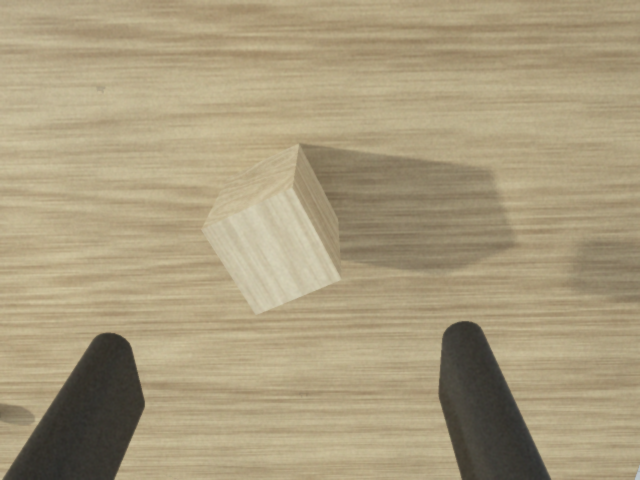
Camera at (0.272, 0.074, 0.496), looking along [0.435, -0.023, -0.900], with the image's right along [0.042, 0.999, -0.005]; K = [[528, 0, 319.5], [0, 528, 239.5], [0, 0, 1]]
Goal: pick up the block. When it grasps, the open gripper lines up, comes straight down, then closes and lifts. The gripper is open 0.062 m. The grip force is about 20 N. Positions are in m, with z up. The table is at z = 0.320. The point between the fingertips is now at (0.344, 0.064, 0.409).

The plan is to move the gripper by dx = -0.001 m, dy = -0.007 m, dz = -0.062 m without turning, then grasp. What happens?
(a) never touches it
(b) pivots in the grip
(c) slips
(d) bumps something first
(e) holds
e

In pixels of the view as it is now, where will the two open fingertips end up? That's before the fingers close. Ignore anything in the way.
(180, 238) and (377, 231)

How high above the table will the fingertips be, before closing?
0.027 m

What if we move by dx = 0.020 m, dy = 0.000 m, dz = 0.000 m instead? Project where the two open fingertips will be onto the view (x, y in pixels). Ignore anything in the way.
(157, 442) and (433, 434)

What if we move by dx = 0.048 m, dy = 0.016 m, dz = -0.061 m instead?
(266, 362) and (443, 357)
